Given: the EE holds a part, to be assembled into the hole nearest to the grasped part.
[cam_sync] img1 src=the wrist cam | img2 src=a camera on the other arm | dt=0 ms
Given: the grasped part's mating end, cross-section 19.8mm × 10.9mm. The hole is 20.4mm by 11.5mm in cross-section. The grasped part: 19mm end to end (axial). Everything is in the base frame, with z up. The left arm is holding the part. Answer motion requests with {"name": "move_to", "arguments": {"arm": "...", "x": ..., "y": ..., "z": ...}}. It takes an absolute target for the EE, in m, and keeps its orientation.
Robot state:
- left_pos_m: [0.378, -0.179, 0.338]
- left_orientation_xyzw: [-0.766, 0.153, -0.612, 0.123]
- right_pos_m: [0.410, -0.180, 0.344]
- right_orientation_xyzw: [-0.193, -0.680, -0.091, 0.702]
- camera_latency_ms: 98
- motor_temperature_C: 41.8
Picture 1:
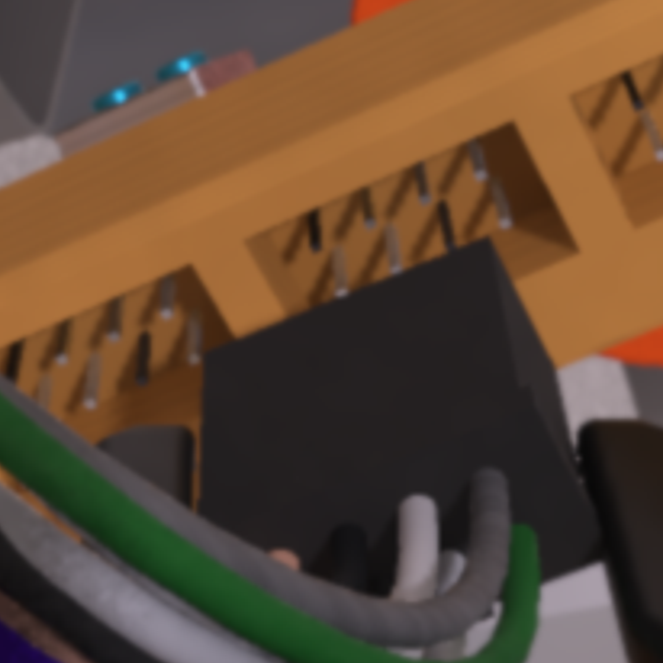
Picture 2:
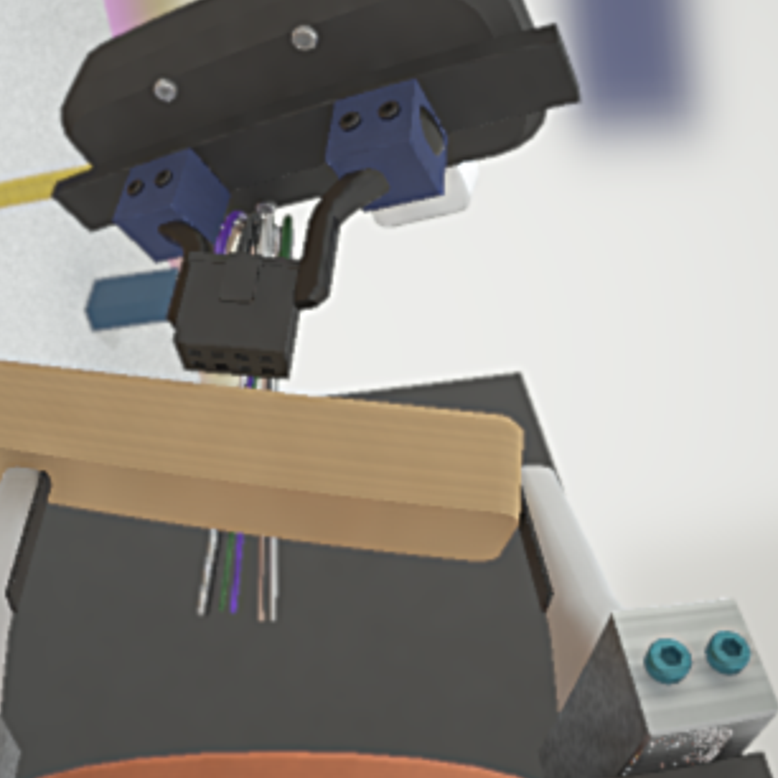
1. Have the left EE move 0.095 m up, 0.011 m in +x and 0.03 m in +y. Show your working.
Now at [0.378, -0.179, 0.338]
Move by [0.011, 0.030, 0.095]
x: 0.378 + 0.011 = 0.389
y: -0.179 + 0.030 = -0.149
z: 0.338 + 0.095 = 0.433
Answer: {"name": "move_to", "arguments": {"arm": "left", "x": 0.389, "y": -0.149, "z": 0.433}}
